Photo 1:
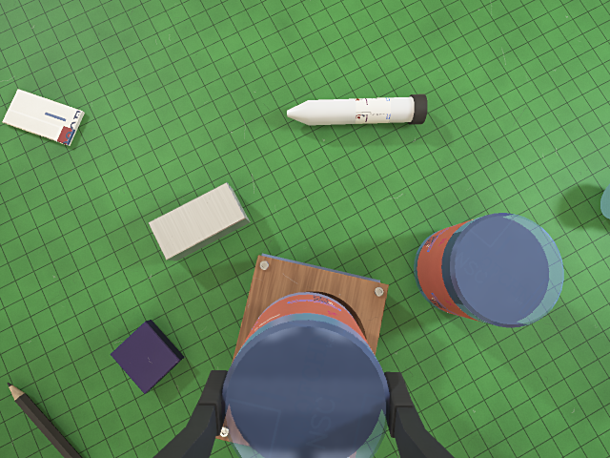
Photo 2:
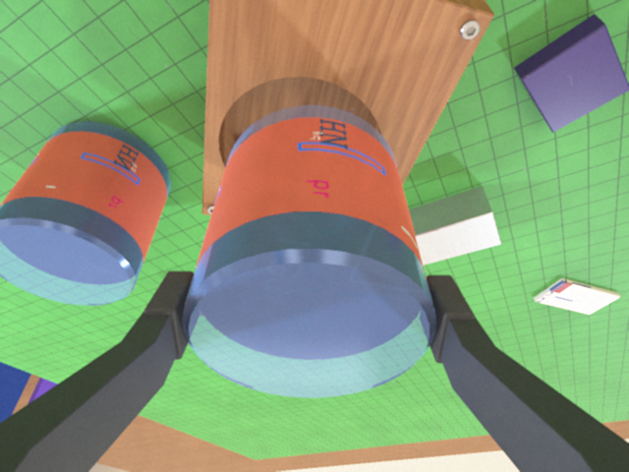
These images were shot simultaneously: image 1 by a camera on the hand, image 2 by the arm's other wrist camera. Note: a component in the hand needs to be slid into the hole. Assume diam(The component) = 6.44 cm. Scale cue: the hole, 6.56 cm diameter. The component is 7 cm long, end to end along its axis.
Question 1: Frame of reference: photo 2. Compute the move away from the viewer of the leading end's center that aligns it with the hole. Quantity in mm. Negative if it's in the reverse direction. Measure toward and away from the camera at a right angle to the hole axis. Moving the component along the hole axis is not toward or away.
-1

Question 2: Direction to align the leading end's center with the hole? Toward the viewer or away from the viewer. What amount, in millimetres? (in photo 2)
toward, 1 mm

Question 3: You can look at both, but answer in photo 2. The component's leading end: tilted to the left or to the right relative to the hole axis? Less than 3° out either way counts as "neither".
neither

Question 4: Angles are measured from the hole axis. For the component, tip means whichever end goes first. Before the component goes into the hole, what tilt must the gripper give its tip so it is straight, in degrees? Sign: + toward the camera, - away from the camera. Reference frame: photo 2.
+6°

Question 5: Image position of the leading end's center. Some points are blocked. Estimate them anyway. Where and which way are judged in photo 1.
[306, 347]

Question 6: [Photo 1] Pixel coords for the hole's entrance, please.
[313, 345]

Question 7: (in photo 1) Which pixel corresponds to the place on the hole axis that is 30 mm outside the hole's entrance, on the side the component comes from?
[315, 356]

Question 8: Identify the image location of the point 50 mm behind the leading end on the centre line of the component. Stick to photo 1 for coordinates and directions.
[305, 384]

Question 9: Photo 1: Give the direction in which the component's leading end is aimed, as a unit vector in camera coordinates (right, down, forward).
[0.01, 0.02, 1.00]

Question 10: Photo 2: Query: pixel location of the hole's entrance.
[300, 153]

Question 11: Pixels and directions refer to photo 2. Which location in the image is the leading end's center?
[311, 182]

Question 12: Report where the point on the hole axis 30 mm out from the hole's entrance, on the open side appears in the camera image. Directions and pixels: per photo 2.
[297, 206]

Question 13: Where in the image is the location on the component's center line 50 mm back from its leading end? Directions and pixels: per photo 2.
[310, 283]

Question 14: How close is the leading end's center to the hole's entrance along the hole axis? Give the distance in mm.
16 mm

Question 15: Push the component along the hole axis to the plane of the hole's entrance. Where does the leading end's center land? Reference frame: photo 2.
[312, 157]

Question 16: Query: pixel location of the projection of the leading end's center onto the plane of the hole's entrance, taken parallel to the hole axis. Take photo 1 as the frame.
[305, 342]

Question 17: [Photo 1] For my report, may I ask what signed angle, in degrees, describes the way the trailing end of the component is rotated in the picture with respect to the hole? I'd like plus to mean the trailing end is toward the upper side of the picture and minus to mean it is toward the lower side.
-6°

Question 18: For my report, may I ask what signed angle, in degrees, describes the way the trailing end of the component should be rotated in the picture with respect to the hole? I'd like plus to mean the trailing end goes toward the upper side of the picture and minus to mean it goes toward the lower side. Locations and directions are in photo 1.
+6°

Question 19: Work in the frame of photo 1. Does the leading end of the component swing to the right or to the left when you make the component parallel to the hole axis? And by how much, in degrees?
left, 1°

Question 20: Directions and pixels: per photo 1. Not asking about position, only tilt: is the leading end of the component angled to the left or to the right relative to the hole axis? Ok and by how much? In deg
right, 1°
